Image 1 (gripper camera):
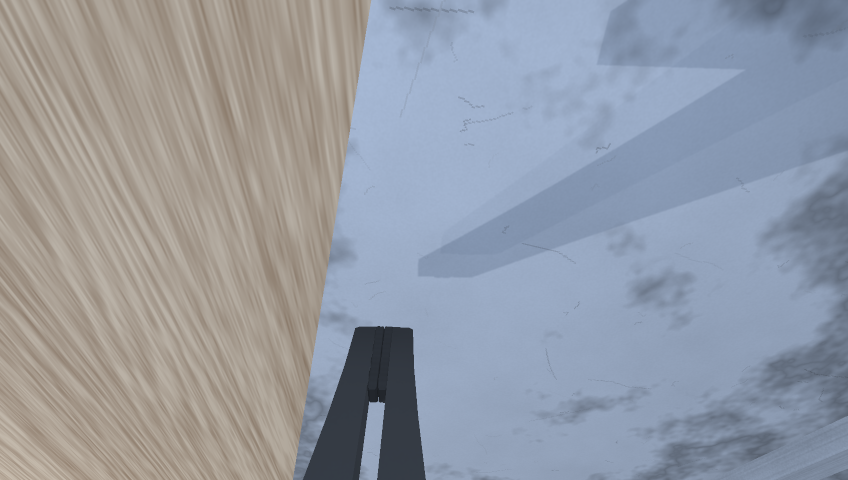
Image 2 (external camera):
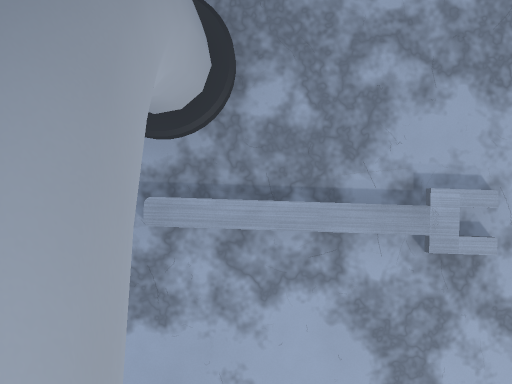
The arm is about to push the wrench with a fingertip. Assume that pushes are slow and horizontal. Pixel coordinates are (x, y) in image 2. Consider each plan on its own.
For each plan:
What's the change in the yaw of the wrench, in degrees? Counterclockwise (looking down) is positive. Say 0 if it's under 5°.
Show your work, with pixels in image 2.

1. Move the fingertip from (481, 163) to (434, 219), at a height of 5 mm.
Center of mass: (336, 217)
Looking along the push, its line passes 46 mm left of the center of mass.
Pushing on the left turns it clockwise.
Answer: -13

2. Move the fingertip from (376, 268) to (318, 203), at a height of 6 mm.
Center of mass: (336, 217)
Looking along the push, its line passes 3 mm left of the center of mass.
That leaves almost no lever to turn it.
Answer: 0
